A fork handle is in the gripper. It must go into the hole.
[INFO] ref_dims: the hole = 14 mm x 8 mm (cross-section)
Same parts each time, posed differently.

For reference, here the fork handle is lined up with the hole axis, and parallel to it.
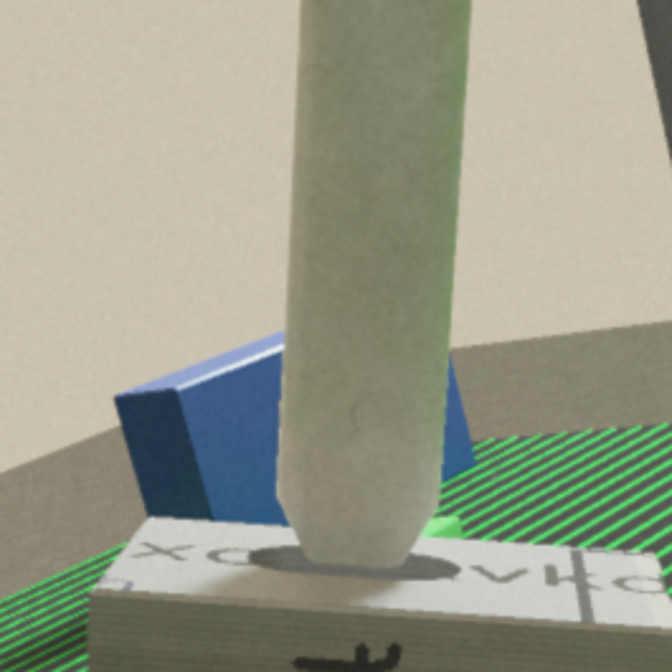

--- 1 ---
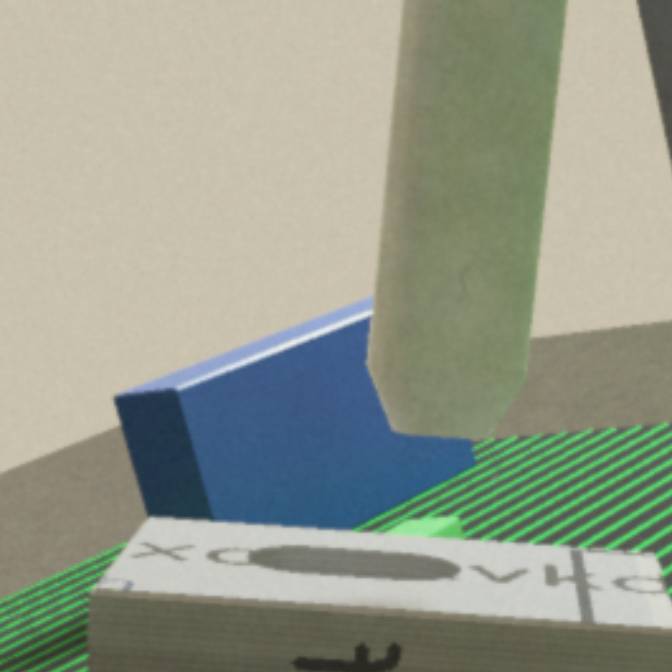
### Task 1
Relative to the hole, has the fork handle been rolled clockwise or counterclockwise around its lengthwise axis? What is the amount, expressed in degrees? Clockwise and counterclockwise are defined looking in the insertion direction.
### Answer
23 degrees counterclockwise

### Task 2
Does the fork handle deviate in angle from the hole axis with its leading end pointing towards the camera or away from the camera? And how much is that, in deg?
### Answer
3 degrees towards
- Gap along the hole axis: 9 mm

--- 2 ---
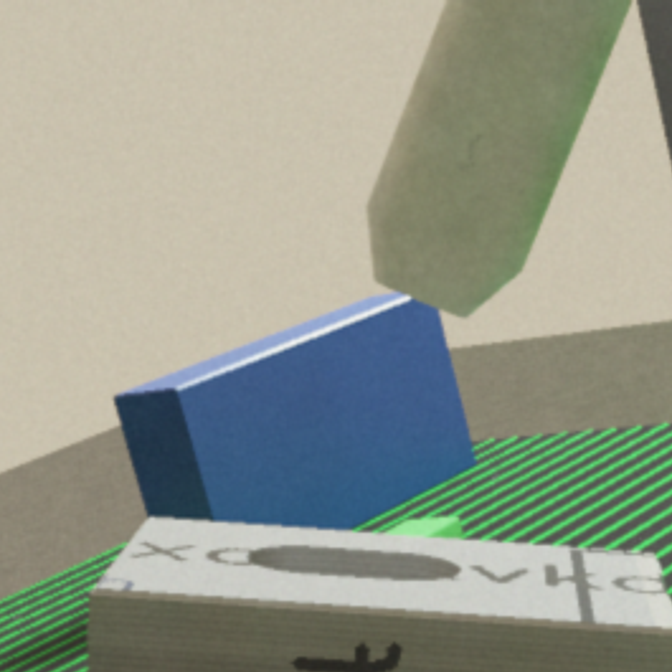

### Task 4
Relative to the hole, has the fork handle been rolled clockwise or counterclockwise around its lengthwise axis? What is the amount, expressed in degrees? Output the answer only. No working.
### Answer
0 degrees
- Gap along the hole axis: 17 mm

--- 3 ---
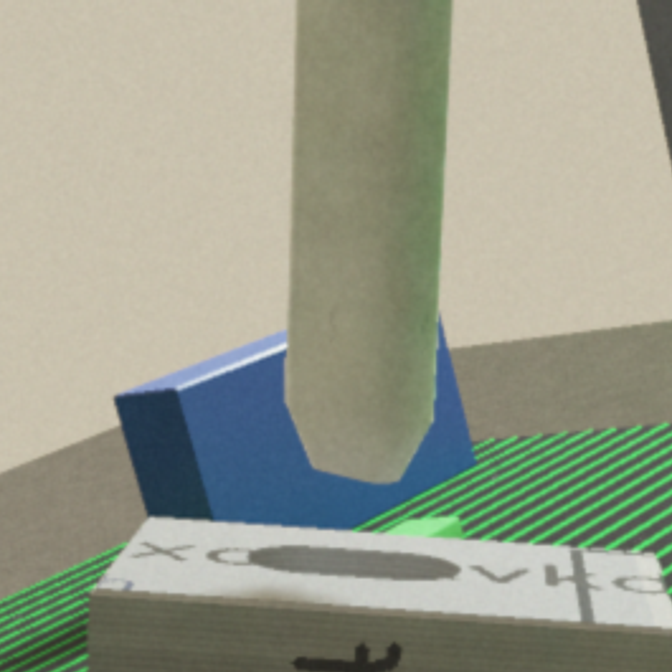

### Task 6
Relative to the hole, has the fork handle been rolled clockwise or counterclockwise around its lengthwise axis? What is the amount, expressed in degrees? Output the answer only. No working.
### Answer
35 degrees clockwise

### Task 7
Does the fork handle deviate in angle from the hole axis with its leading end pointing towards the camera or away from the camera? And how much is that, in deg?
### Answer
4 degrees away
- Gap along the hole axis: 7 mm

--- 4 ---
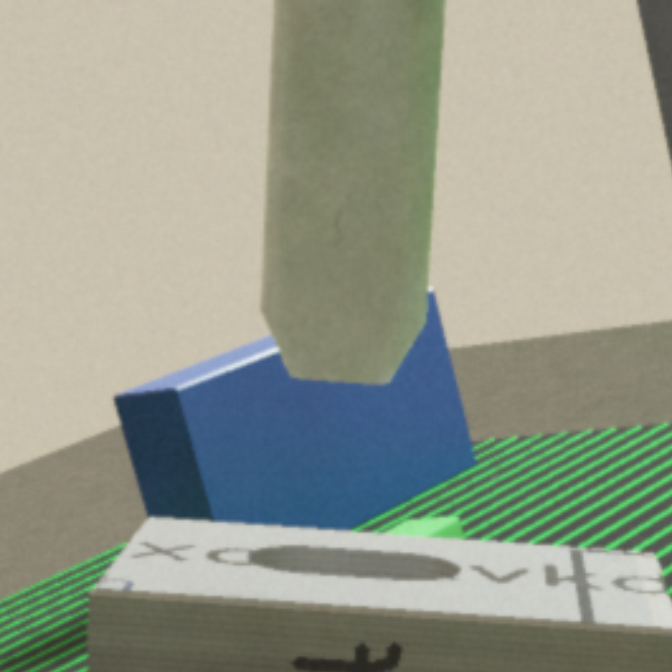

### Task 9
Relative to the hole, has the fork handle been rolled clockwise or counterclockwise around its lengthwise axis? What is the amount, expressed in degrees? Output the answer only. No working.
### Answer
0 degrees

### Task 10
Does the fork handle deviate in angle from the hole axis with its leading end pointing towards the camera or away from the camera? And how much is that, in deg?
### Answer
0 degrees
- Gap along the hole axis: 12 mm

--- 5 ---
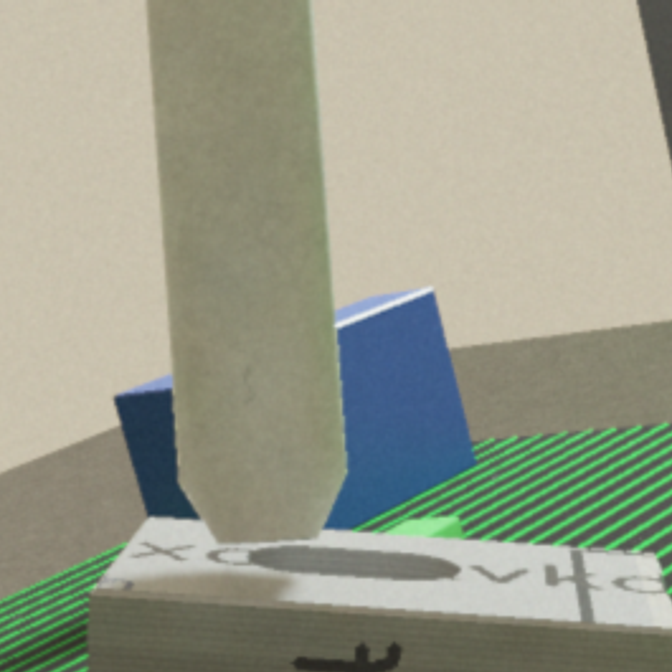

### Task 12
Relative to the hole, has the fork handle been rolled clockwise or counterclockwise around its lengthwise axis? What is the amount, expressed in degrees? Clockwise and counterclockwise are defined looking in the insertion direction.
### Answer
3 degrees counterclockwise

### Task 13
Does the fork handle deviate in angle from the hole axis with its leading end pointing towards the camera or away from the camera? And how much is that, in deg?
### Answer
16 degrees towards
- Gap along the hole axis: 2 mm

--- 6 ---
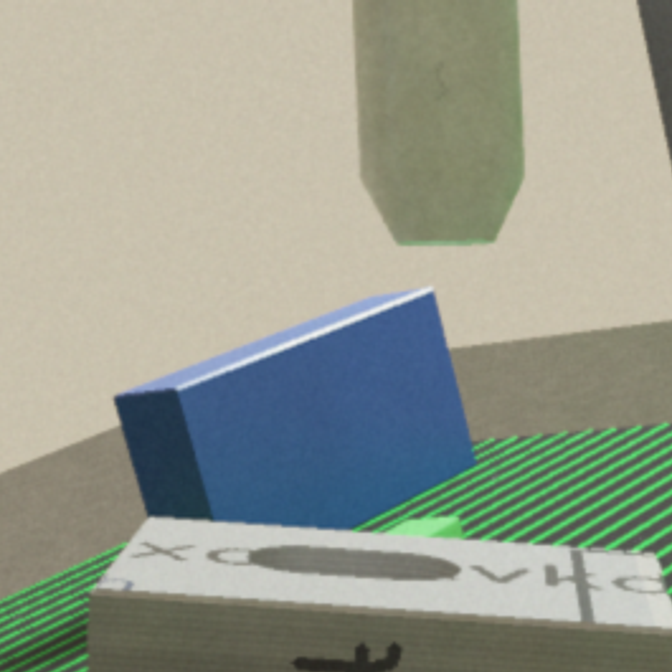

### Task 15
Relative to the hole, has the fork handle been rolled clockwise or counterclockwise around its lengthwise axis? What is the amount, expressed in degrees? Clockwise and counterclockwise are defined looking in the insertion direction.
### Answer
14 degrees counterclockwise

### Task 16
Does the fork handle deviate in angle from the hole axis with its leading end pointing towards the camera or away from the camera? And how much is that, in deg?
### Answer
11 degrees towards
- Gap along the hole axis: 21 mm

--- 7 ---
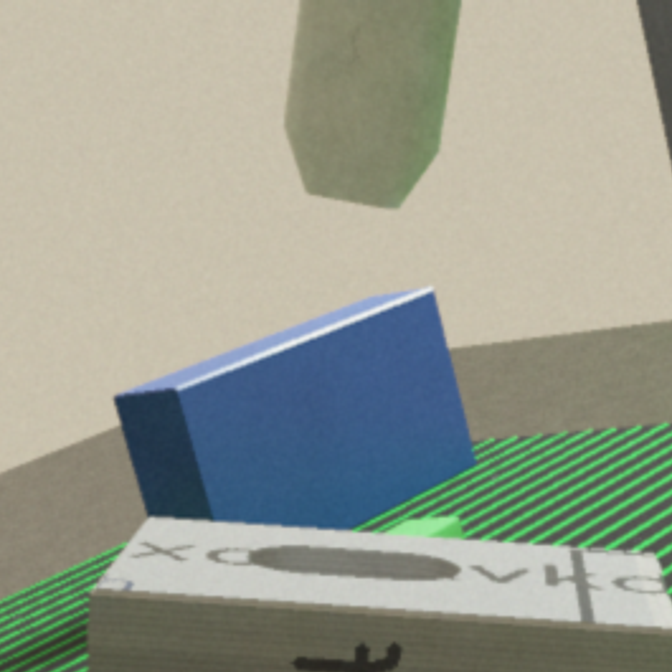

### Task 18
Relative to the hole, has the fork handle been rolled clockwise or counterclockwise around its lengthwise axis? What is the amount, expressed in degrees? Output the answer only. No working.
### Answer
17 degrees clockwise

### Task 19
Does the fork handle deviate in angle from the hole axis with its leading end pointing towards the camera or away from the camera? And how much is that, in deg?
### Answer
0 degrees
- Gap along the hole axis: 23 mm
